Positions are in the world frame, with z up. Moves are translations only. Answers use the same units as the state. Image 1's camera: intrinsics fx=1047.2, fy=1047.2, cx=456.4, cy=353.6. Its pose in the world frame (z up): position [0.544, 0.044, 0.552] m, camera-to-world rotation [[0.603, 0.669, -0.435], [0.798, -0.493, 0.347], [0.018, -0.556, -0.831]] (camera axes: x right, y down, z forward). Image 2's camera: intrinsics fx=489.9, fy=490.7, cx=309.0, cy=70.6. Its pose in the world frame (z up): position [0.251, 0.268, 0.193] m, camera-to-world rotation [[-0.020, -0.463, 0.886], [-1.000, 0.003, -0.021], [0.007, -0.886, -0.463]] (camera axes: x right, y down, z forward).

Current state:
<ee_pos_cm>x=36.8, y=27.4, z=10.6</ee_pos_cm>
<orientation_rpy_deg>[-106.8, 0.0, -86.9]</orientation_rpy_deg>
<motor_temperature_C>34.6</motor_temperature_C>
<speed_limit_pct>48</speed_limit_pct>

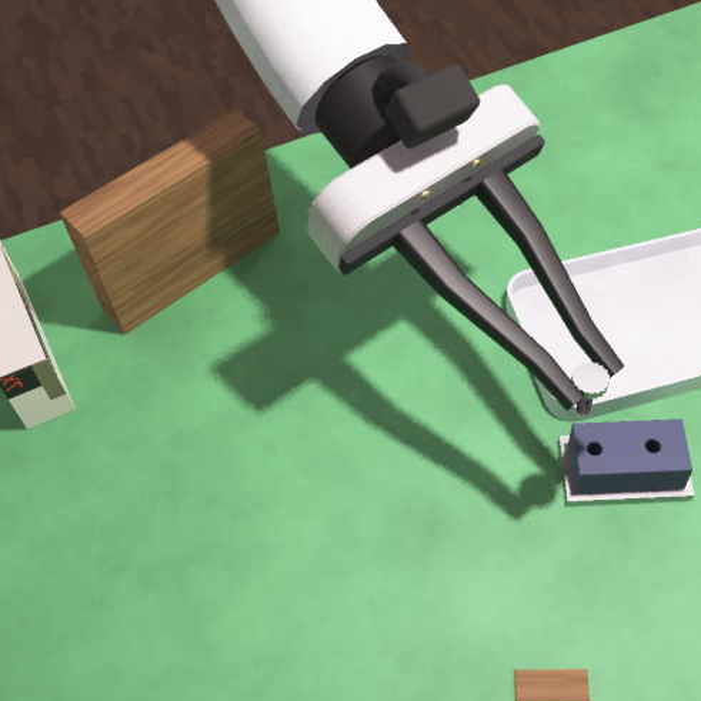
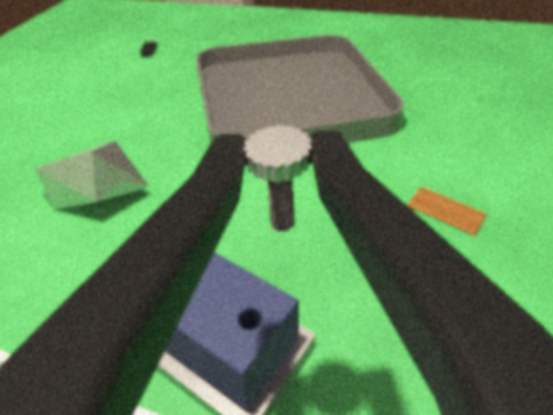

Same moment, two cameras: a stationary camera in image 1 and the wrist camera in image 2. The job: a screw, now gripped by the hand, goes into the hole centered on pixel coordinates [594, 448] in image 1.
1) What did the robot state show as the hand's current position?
x=36.8, y=27.4, z=10.6
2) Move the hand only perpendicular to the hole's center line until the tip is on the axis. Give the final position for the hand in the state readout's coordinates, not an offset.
x=37.2, y=28.7, z=10.6
